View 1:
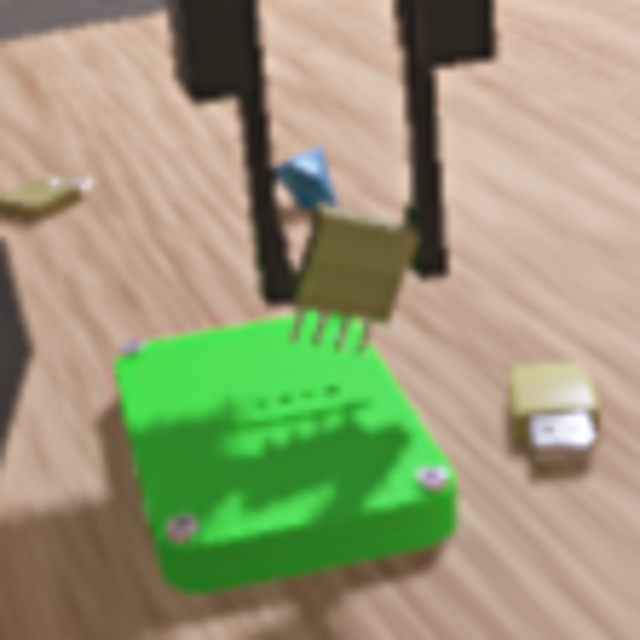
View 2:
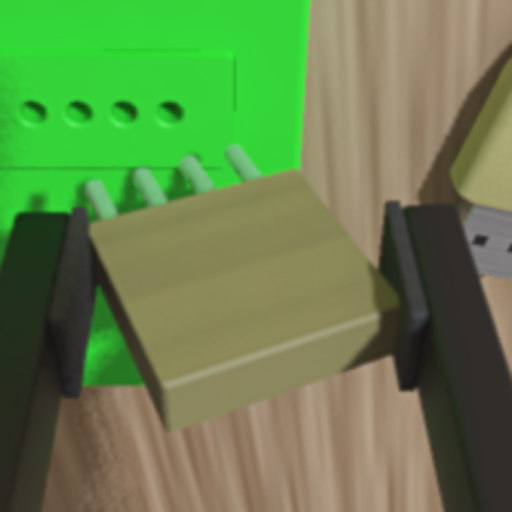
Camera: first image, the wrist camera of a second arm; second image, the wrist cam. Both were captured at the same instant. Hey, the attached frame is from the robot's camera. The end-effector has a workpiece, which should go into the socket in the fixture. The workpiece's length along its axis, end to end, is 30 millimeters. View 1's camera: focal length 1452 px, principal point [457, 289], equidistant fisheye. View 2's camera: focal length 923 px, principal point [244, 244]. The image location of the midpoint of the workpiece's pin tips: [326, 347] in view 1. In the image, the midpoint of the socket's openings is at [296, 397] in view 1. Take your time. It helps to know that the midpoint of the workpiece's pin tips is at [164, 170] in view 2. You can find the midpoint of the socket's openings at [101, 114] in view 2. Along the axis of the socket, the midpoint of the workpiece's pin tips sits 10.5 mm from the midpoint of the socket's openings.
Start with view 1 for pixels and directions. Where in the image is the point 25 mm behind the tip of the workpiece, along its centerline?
[361, 239]

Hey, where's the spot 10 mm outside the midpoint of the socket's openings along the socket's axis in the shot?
[291, 355]

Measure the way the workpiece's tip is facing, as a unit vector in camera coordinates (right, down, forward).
[-0.32, 0.91, 0.28]

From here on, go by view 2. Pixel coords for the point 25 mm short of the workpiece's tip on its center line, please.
[265, 332]

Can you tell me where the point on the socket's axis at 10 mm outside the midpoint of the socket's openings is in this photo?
[91, 165]

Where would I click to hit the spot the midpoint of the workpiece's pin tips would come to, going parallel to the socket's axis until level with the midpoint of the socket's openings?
[169, 115]

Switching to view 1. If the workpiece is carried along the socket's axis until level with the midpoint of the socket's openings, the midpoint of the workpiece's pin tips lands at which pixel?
[331, 391]

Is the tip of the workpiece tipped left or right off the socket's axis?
left

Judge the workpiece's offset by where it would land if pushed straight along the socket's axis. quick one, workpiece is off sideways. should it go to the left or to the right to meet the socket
to the left

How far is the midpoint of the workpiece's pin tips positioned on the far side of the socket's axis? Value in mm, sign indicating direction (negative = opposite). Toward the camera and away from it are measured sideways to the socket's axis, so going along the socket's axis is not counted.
1.1

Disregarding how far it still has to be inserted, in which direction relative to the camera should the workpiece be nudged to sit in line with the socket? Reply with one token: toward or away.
toward

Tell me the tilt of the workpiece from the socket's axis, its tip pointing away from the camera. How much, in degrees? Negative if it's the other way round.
-3.1

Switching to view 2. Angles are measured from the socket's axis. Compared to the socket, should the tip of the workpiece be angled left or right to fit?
Right.

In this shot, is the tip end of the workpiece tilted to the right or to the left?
It's tilted to the left.
